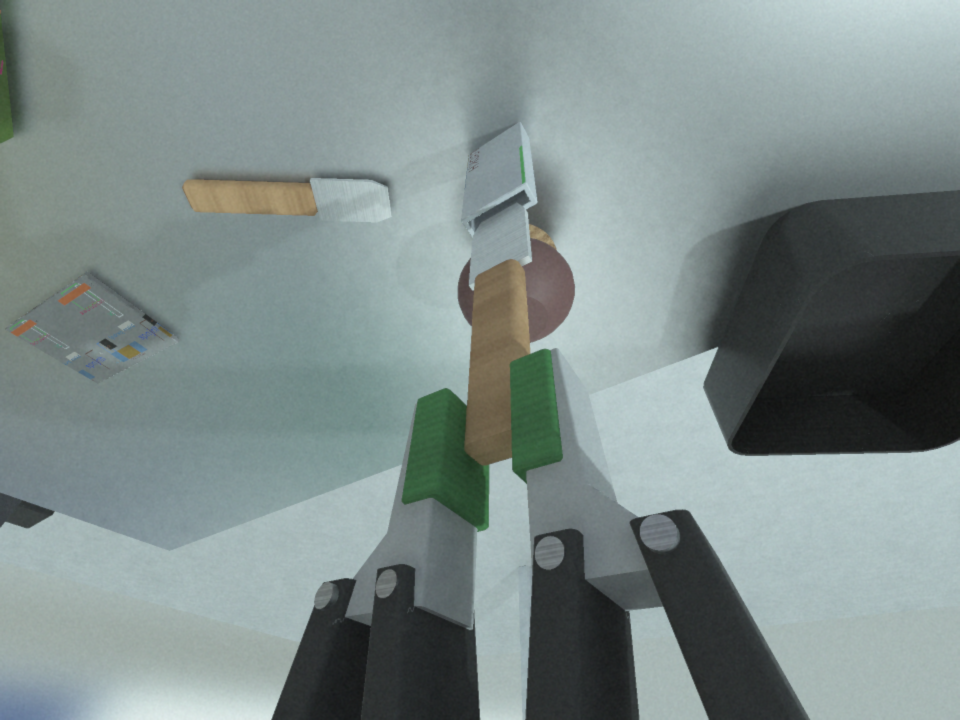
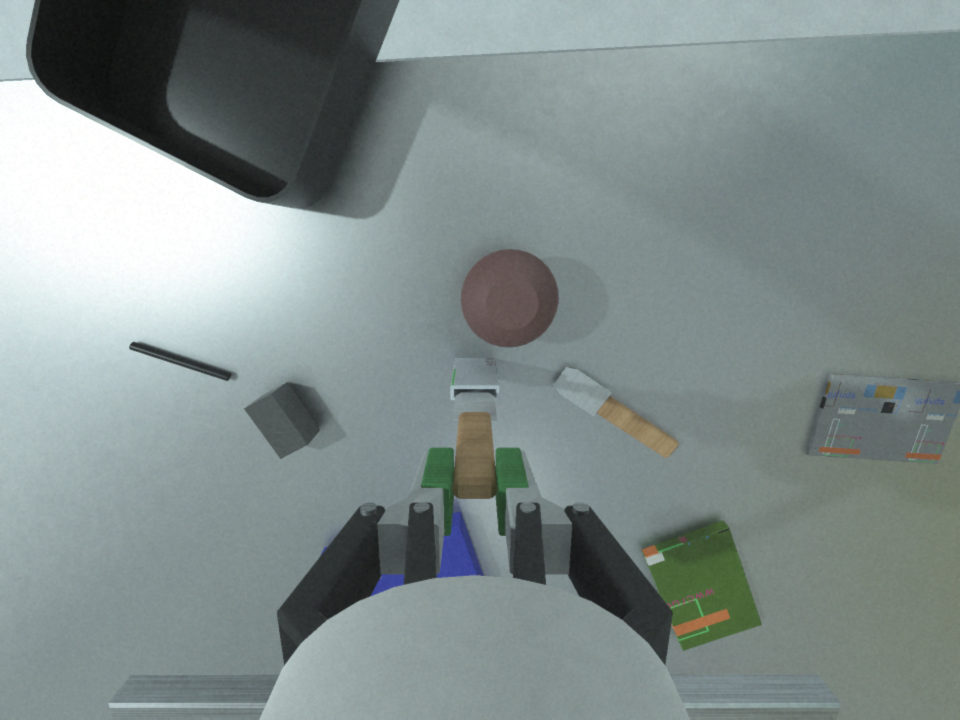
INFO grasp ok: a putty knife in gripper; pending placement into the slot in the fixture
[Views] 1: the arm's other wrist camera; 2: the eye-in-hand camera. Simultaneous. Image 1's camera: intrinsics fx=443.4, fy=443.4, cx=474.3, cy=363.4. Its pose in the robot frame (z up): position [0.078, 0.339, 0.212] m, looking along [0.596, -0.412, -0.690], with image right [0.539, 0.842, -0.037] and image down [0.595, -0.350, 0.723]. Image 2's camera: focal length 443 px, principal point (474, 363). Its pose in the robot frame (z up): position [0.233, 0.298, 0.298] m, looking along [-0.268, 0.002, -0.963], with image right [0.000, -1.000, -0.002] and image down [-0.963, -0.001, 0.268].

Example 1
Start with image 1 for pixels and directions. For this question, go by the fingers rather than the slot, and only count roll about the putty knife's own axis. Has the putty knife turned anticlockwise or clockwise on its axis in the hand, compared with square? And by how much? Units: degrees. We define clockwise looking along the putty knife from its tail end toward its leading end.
0°
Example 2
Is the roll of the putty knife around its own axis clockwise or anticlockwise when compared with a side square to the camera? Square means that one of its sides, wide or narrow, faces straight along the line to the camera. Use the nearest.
Anticlockwise
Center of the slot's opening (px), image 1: (498, 212)
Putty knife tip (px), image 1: (499, 213)
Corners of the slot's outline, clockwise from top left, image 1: (467, 222), (523, 189), (530, 201), (474, 232)
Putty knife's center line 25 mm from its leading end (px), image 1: (499, 251)
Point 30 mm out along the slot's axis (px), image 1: (498, 256)
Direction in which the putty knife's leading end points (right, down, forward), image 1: [0.04, -0.73, 0.69]
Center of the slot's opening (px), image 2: (475, 393)
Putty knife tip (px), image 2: (474, 393)
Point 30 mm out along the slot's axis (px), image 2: (475, 412)
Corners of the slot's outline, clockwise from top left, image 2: (454, 389), (496, 389), (496, 397), (454, 397)
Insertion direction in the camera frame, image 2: [0.00, -0.27, 0.96]
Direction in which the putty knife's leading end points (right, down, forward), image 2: [0.00, -0.26, 0.96]
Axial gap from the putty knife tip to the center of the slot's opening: 1 mm
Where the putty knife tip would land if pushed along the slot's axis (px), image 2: (474, 392)
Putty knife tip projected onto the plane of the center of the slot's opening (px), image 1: (499, 212)
